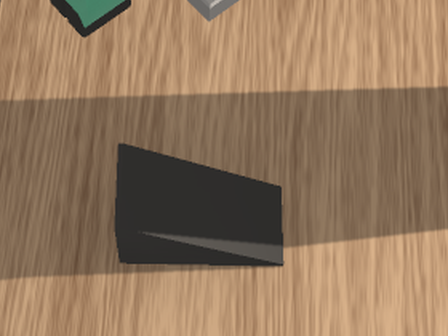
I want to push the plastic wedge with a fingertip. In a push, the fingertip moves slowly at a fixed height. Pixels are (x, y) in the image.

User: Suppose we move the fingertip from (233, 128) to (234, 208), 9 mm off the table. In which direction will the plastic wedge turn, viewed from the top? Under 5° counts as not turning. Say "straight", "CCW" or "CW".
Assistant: CW
